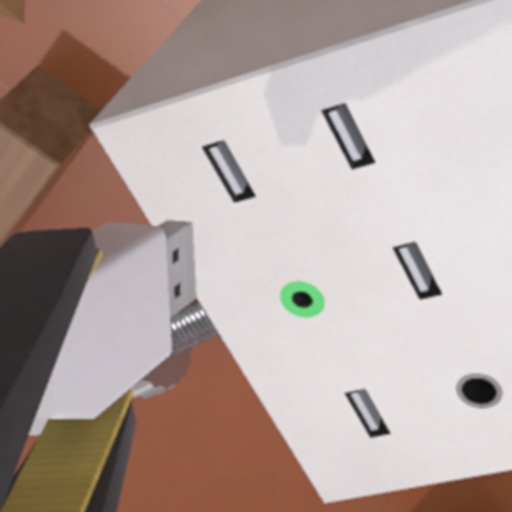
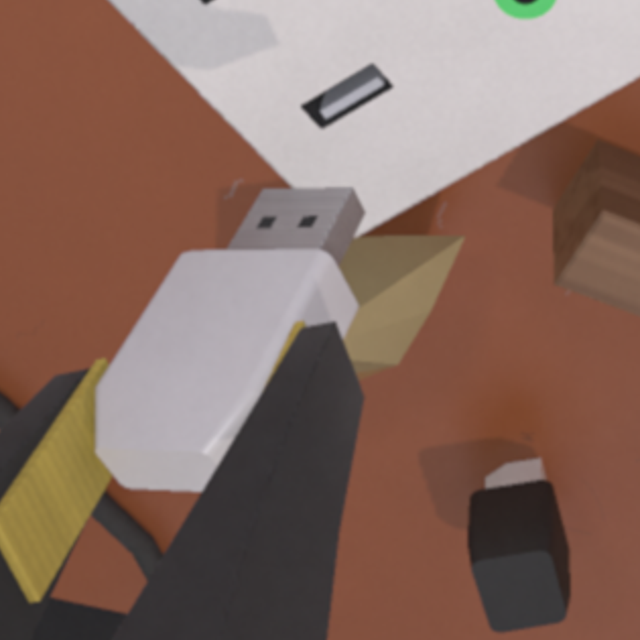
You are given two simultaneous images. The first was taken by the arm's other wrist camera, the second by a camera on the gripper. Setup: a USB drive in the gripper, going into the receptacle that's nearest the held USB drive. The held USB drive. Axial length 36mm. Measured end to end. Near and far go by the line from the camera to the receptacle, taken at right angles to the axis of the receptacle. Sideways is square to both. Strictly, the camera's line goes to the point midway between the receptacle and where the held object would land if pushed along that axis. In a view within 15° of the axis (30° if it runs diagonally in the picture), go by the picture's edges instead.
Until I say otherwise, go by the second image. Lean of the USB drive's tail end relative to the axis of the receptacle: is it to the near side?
No
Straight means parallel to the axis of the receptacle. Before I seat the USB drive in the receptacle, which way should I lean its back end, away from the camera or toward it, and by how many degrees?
Toward the camera, by 14 degrees.
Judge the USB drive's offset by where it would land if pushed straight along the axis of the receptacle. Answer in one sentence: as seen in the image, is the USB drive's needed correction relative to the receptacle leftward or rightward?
Its needed correction is rightward.
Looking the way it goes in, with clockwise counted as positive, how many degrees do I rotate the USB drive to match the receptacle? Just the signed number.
-19
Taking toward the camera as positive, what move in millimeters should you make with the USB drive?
-1 mm
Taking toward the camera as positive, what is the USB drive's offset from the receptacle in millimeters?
1 mm
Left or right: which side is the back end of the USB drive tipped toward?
Left
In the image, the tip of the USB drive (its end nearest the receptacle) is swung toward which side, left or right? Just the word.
right
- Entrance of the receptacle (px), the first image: (229, 171)
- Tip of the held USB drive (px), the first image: (182, 258)
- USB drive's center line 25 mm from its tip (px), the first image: (83, 326)
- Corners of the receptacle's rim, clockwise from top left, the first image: (200, 146), (224, 139), (257, 197), (233, 203)
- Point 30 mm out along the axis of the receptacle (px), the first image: (159, 285)
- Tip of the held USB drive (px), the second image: (314, 200)
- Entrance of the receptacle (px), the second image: (346, 96)
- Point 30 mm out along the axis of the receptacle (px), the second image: (314, 238)
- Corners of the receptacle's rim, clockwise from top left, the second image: (298, 106), (373, 61), (395, 87), (321, 130)
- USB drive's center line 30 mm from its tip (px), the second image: (194, 416)
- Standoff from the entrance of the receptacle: 24 mm
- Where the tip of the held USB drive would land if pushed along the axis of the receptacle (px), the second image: (341, 89)
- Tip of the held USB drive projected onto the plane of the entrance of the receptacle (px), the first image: (235, 170)
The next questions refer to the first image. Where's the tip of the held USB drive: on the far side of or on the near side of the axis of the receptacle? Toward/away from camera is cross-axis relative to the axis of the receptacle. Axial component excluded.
Near side
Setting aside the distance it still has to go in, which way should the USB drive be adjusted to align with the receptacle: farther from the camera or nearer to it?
Farther
